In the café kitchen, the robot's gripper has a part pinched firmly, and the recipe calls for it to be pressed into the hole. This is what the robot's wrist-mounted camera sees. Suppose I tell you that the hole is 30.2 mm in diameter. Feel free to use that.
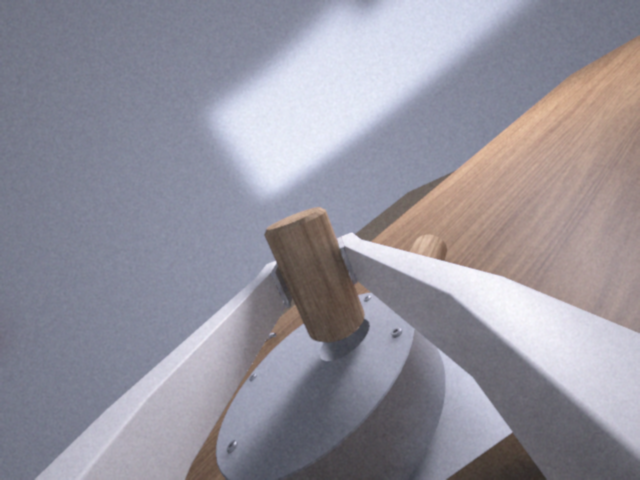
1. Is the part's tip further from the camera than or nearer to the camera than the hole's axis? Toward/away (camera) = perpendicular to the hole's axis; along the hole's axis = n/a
nearer
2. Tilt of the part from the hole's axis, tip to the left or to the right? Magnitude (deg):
11° left
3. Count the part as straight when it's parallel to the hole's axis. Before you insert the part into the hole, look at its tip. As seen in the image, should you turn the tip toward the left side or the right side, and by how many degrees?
The right side, 11 degrees
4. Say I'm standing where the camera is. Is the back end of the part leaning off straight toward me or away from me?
Toward
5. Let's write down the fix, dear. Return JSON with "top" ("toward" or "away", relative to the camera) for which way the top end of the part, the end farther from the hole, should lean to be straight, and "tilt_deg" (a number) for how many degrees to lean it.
{"top": "away", "tilt_deg": 9}
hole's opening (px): (344, 338)
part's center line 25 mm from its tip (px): (319, 280)
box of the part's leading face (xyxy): [313, 309, 362, 342]
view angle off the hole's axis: 65°
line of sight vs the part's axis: 59°
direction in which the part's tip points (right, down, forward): [0.36, 0.91, 0.23]
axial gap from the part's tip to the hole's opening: 9.5 mm
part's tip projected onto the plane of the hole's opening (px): (347, 339)
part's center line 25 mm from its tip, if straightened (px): (308, 283)
